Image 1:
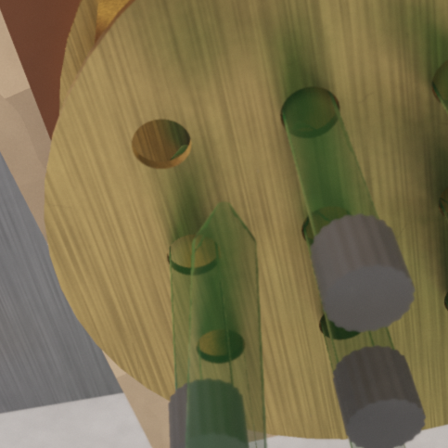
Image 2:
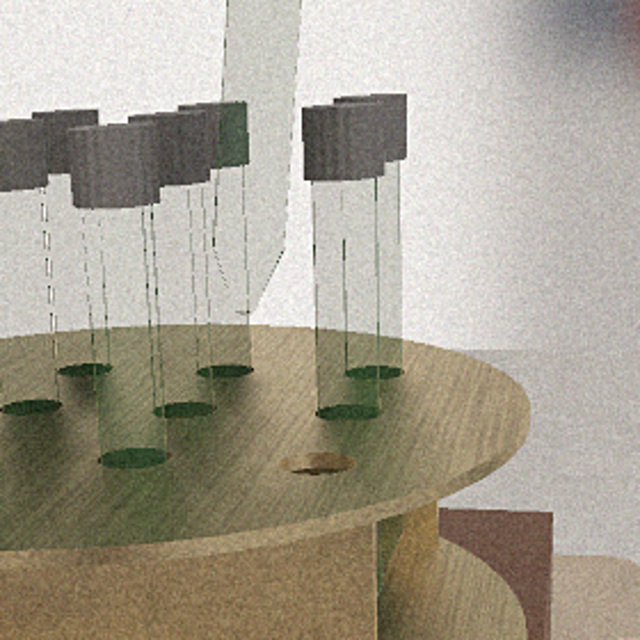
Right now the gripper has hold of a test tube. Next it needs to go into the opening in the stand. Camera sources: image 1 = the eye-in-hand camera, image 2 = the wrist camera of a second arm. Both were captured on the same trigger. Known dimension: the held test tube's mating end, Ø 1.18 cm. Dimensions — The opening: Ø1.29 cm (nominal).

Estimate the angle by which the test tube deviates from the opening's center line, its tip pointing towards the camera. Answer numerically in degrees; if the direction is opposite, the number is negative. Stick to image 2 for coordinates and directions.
3
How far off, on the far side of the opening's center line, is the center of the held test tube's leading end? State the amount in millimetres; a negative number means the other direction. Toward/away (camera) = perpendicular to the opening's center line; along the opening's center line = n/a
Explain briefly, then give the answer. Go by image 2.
Image 2: tip at (244, 312), opening at (317, 463)
Image 1: tip at (224, 207), opening at (161, 144)
Let g be the gap along the axis, d the offset away from image 2's camera, and s the offset to the right in image 2
s ≈ -11.3 mm
In image 2 it looks 25.4 mm out along the axis: 0.96 g + 0.29 d + 0.01 s = 25.4
In image 1 it looks 12.3 mm out along the axis: 0.55 g + 0.76 d + 0.34 s = 12.3
Solving: g = 25.8 mm, d = 2.6 mm
Final answer: 2.6
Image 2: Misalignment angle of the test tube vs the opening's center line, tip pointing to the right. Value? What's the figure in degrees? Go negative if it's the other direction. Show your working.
Tip at (244, 312)
30 mm back along its center line: (256, 127)
If it were straight, that would be at (236, 127)
The difference has a component of 19.6 px to the right
At about 6.25 px/mm, that's 19.6 / 6.25 = 3.1 mm
Its tail end leans asin(3.1 / 30) = 6° that way, so its tip points to the left
Final answer: -6
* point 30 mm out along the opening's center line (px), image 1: (165, 232)
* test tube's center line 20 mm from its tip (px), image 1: (224, 286)
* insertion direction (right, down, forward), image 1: [-0.08, -0.58, 0.81]
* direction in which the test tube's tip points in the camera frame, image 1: [0.00, -0.66, 0.75]
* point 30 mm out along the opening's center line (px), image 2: (312, 287)
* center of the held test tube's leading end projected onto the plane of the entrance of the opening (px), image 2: (250, 461)
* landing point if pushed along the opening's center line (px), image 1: (214, 133)
